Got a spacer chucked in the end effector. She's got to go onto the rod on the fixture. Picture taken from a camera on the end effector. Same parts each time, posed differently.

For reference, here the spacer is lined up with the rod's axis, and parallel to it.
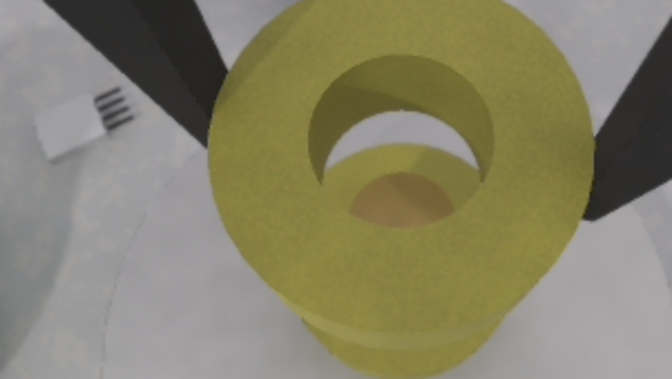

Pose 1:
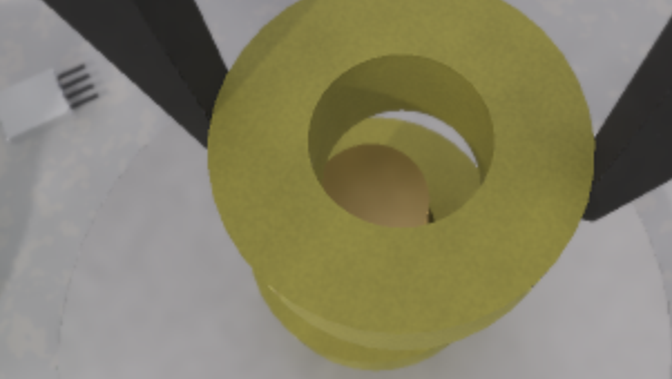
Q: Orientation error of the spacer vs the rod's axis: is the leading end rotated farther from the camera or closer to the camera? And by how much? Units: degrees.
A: 0.0°

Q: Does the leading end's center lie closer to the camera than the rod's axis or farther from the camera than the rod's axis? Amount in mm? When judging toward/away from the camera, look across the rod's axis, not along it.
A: 2.0 mm closer
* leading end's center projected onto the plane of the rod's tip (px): (401, 206)
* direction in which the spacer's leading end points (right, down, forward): [0.00, 0.35, 0.94]
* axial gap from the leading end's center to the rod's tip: 14.0 mm

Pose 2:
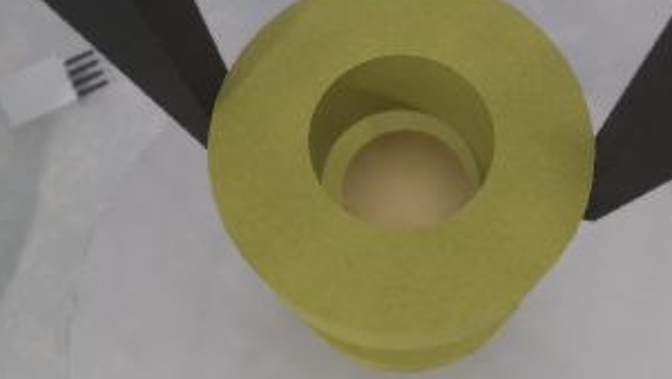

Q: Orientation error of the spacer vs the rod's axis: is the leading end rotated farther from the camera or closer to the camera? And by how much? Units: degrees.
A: 0.2° farther

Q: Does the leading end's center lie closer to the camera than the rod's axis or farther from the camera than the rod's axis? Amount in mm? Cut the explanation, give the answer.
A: 0.1 mm farther
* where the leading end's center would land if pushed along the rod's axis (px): (400, 188)
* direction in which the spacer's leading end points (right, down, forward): [-0.01, 0.34, 0.94]
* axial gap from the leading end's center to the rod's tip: 3.3 mm

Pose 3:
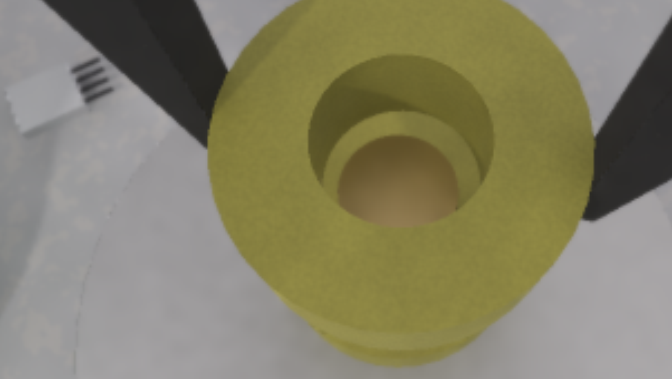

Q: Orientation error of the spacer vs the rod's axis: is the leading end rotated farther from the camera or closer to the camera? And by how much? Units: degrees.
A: 0.0°

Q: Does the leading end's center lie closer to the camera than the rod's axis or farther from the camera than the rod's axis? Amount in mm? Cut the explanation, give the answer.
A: 2.0 mm closer
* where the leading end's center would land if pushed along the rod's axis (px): (401, 201)
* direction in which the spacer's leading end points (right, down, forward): [0.00, 0.35, 0.94]
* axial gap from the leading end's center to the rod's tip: 10.7 mm

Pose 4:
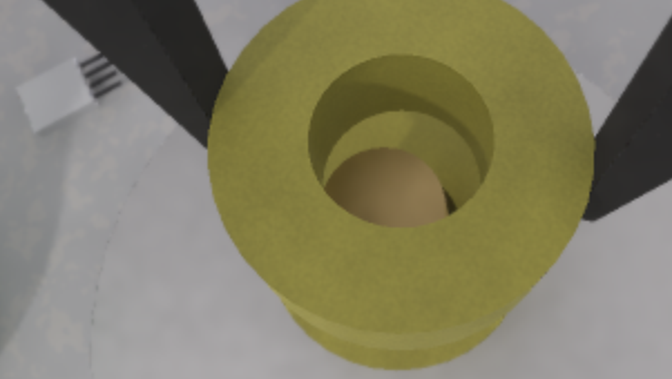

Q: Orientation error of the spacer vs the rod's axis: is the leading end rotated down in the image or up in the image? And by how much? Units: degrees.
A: 5.2° down

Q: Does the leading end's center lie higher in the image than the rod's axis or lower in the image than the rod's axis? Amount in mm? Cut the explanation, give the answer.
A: 3.4 mm higher
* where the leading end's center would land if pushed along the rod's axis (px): (404, 189)
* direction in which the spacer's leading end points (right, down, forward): [0.00, 0.35, 0.94]

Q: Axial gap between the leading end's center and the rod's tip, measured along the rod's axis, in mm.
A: Hard to tell when looking along the axis: roughly 0 to 11 mm. A look from the side would help.

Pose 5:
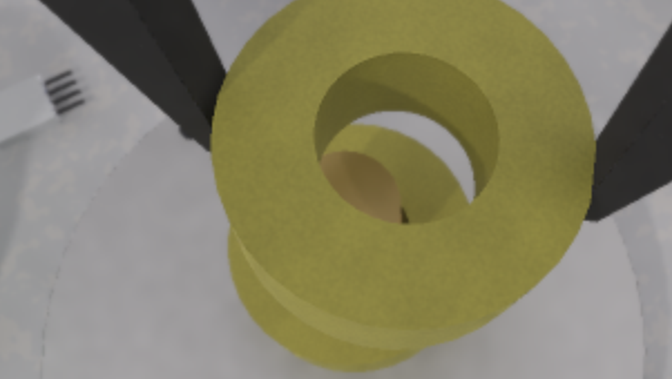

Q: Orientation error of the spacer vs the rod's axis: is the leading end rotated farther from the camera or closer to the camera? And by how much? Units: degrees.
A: 0.3° closer

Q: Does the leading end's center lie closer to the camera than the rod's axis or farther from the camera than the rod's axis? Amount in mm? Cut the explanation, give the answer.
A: 3.0 mm closer
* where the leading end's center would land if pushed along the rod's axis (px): (397, 211)
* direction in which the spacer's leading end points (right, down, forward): [-0.09, 0.36, 0.93]
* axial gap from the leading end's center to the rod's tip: 17.7 mm

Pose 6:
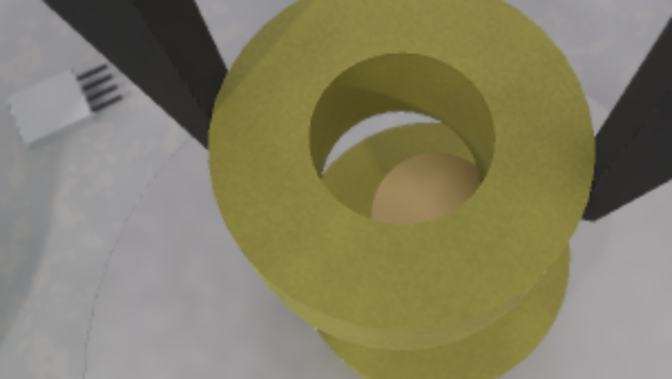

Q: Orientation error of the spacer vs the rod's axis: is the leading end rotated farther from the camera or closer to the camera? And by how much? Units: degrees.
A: 1.6° closer

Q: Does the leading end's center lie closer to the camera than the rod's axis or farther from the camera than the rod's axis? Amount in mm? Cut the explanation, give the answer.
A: 4.6 mm farther
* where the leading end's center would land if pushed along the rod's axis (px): (400, 186)
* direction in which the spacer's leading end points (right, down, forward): [-0.01, 0.37, 0.93]
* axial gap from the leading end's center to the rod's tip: 1.5 mm

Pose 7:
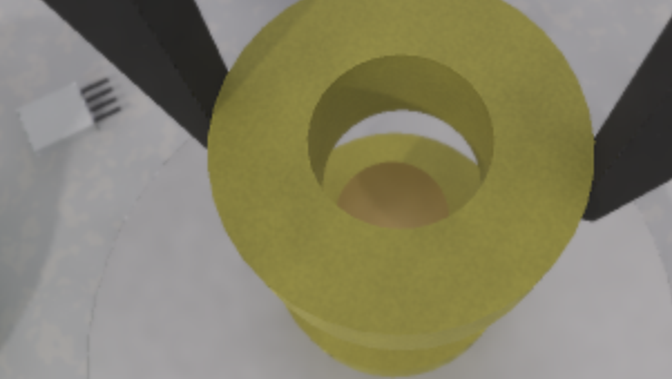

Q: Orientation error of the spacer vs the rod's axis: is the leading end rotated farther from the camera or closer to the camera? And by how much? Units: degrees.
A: 0.2° farther

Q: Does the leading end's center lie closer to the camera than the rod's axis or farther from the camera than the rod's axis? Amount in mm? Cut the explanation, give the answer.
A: 0.4 mm closer
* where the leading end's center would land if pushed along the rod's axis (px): (402, 216)
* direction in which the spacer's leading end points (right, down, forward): [0.00, 0.34, 0.94]
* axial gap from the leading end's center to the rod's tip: 21.1 mm
